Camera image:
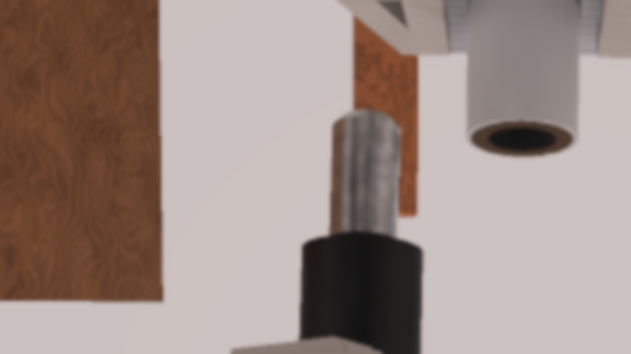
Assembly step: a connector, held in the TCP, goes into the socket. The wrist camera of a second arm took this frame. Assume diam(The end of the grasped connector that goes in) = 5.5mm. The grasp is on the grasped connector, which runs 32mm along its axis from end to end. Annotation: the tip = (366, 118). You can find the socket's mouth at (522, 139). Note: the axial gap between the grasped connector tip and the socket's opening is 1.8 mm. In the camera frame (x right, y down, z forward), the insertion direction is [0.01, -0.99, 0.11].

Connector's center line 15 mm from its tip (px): (361, 299)
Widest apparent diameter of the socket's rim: 69 px
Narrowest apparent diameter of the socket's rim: 24 px
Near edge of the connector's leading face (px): (365, 109)
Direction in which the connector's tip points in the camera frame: [0.01, -0.99, 0.11]
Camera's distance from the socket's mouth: 12.9 cm
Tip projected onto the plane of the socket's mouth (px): (366, 96)
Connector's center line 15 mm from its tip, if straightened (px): (362, 299)
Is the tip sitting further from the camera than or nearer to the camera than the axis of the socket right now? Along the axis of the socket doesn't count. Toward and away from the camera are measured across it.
Nearer
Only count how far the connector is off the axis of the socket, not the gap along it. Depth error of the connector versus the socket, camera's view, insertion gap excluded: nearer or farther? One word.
nearer
